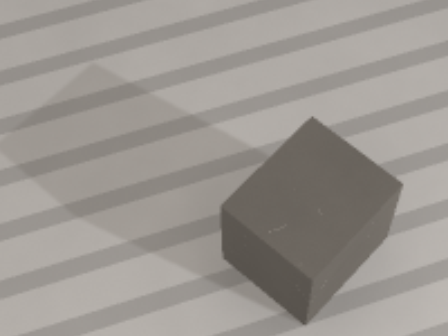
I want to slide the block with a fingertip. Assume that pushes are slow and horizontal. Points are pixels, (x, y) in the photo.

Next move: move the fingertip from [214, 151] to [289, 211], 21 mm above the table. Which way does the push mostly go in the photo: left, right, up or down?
right

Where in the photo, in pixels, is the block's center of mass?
[308, 222]

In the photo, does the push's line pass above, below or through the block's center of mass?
Through it

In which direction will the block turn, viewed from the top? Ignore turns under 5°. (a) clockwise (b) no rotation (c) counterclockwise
b
